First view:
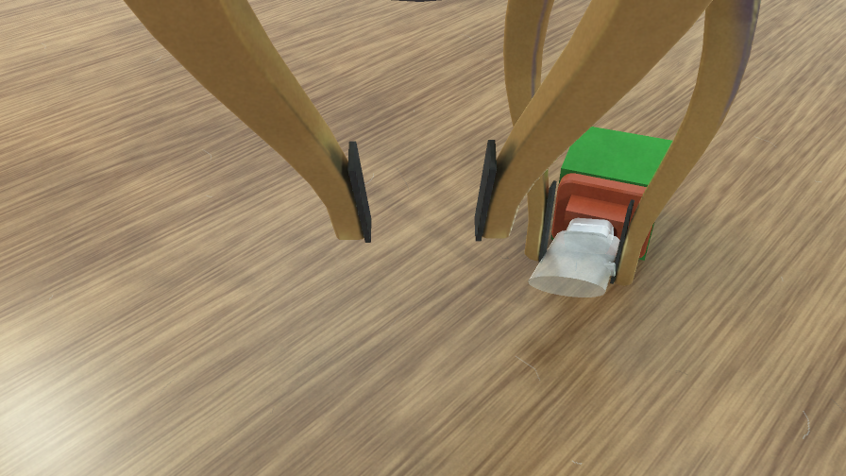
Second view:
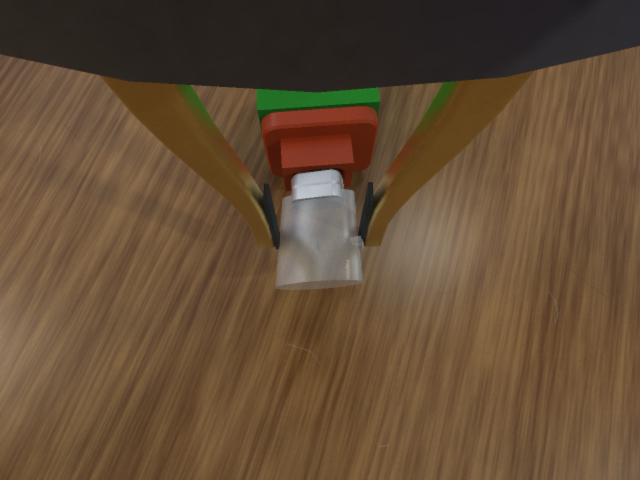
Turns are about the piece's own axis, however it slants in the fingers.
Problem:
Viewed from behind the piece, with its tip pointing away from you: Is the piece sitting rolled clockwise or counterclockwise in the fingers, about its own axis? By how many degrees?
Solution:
12.6° counterclockwise

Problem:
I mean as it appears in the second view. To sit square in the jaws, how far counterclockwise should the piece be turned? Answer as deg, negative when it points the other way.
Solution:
-12.6

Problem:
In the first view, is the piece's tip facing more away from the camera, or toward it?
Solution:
Away
